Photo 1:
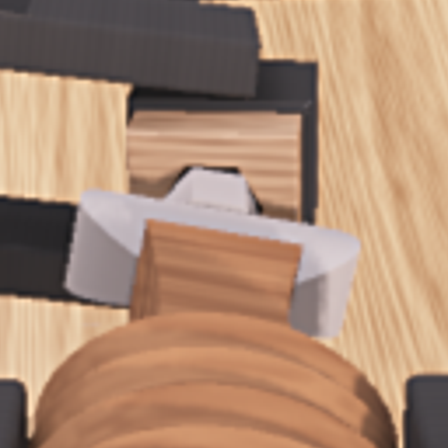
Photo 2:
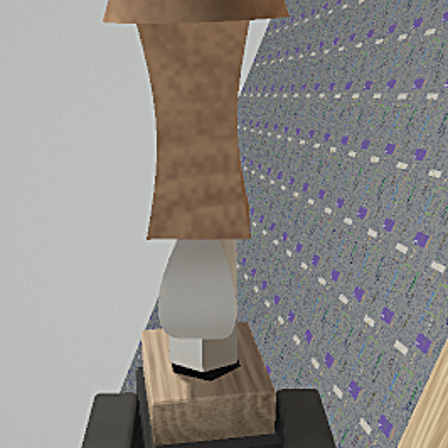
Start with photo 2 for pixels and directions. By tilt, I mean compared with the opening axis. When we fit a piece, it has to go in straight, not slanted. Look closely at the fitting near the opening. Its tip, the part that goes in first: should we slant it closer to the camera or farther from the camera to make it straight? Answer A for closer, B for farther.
B
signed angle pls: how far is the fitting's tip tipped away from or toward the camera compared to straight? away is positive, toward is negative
-7°
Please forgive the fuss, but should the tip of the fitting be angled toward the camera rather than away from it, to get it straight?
No
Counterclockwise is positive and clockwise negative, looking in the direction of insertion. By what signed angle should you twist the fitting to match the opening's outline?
+12°
